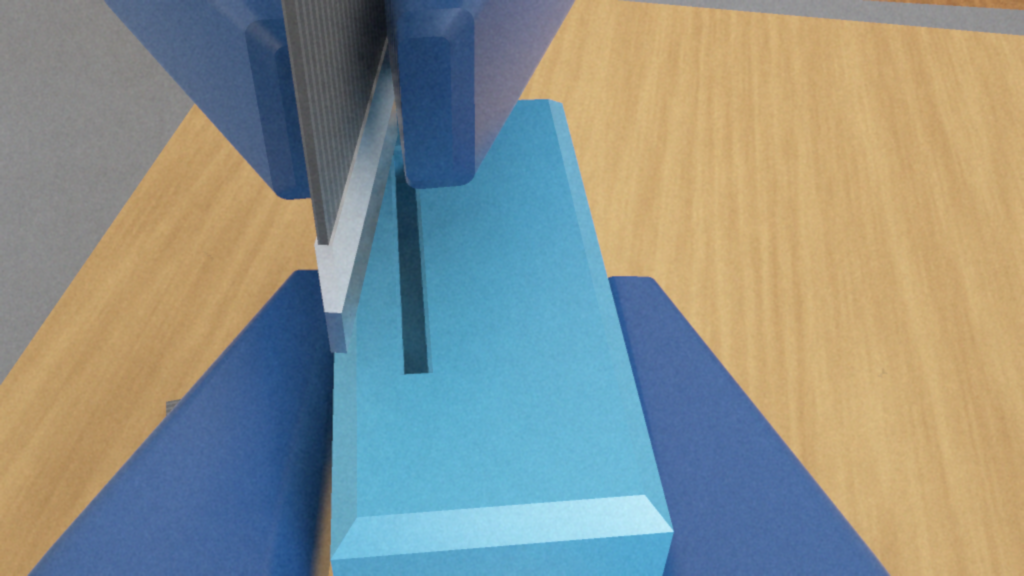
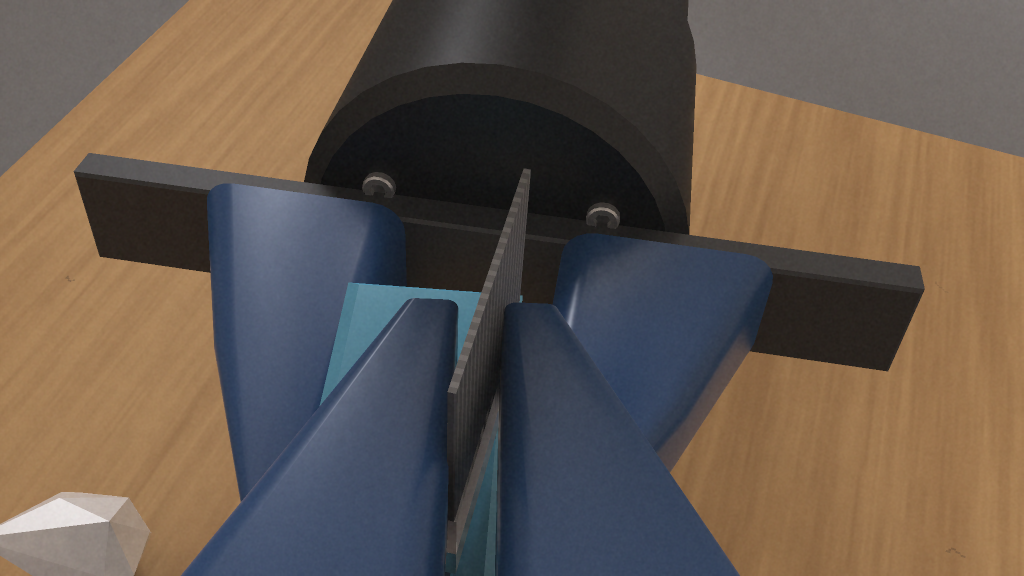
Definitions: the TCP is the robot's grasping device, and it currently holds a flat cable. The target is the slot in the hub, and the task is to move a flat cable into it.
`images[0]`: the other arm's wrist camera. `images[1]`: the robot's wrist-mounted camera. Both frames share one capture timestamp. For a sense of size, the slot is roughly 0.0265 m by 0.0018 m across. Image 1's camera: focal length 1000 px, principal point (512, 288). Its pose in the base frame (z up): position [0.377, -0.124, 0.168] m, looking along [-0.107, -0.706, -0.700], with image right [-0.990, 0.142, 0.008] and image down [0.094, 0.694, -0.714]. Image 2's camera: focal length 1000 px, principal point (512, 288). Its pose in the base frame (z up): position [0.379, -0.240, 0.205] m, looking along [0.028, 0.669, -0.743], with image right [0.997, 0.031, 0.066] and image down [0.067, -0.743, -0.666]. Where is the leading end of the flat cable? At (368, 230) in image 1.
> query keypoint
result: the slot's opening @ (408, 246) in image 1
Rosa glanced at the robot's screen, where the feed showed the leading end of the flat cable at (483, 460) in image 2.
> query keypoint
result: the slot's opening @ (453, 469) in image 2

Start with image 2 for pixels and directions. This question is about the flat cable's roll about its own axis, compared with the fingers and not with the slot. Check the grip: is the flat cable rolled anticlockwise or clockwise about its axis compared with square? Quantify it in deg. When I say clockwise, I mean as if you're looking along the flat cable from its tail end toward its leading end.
12° clockwise
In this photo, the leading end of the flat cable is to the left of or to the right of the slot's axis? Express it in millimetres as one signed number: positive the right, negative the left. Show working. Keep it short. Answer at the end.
Leading end at (483, 460), slot at (453, 469)
Gap along the axis ≈ 2.0 mm
Pushed straight in, it lands at (482, 470)
Its miss has a component of 29.5 px to the right
Scale that way ≈ 9.52 px/mm
Offset = 29.5 / 9.52 = 3.1 mm
So: +3.1
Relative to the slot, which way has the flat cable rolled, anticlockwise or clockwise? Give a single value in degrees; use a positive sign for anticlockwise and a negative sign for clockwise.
-10
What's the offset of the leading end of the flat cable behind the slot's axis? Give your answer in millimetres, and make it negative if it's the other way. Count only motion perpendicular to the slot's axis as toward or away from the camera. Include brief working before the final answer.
Image 2: leading end at (483, 460), slot at (453, 469)
Image 1: leading end at (368, 230), slot at (408, 246)
Let g be the gap along the axis, d the offset away from image 2's camera, and s the offset to the right in image 2
s ≈ 3.1 mm
In image 2 it looks 0.9 mm out along the axis: 0.53 g + 0.85 d - 0.02 s = 0.9
In image 1 it looks 1.4 mm out along the axis: 0.75 g - 0.67 d - 0.05 s = 1.4
Solving: g = 2.0 mm, d = -0.1 mm
So: -0.1
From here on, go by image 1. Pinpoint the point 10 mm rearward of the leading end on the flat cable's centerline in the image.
(357, 124)
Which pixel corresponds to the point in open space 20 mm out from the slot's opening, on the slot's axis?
(396, 20)
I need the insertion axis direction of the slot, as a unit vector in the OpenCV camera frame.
[-0.03, 0.72, 0.70]
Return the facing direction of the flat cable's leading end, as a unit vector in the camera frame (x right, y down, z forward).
[-0.02, 0.72, 0.70]
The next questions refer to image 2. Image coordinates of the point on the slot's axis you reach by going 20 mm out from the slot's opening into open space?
(453, 351)
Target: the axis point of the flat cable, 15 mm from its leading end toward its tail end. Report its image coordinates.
(487, 372)
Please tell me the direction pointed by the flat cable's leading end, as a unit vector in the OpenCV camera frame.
[-0.05, 0.67, 0.74]
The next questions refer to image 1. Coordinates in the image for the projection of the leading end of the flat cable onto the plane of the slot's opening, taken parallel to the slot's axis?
(370, 249)
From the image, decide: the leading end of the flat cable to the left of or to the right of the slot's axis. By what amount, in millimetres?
3.1 mm left
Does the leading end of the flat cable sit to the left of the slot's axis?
Yes
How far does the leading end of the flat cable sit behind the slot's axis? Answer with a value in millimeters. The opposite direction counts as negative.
-0.1
